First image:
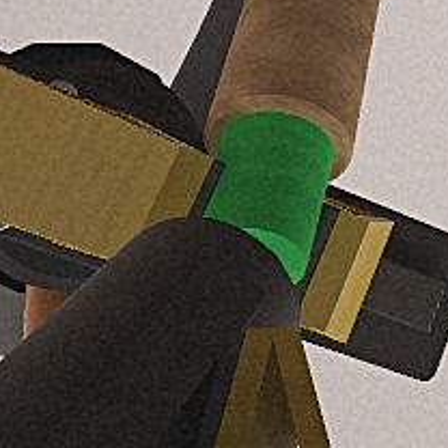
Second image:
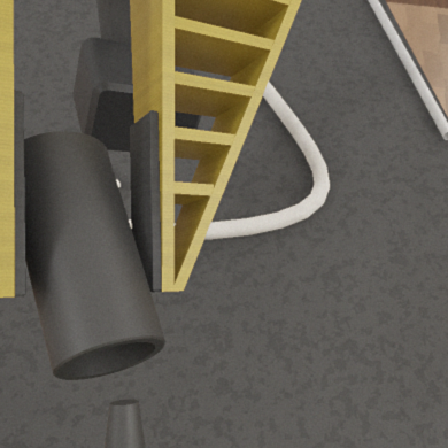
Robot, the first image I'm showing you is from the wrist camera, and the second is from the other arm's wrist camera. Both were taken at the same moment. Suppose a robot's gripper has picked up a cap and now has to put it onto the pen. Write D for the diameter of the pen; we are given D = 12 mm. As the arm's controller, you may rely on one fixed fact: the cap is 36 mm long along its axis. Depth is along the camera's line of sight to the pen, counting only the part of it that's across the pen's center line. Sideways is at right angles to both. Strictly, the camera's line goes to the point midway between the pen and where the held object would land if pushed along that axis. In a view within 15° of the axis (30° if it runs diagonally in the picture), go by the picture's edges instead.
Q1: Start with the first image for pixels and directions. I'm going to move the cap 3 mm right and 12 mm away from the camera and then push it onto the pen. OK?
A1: Not yet. Swing the cap's tail end 16° right and 24° away from the camera, pivoting on its leading end. Then make that move, and slide it straight on.
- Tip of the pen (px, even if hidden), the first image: [228, 350]
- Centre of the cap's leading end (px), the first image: [205, 307]
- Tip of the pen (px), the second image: [124, 402]
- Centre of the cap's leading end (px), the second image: [112, 359]
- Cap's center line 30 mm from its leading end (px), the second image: [66, 192]
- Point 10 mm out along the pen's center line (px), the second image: [124, 327]
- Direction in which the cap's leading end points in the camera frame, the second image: [0.38, 0.88, -0.29]
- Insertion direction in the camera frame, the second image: [0.00, 1.00, 0.00]
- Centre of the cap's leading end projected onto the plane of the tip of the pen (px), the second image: [112, 385]
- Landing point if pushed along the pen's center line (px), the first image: [216, 266]

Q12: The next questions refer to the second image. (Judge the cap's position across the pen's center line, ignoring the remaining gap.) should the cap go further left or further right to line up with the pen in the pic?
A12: further right

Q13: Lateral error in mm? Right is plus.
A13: -2 mm
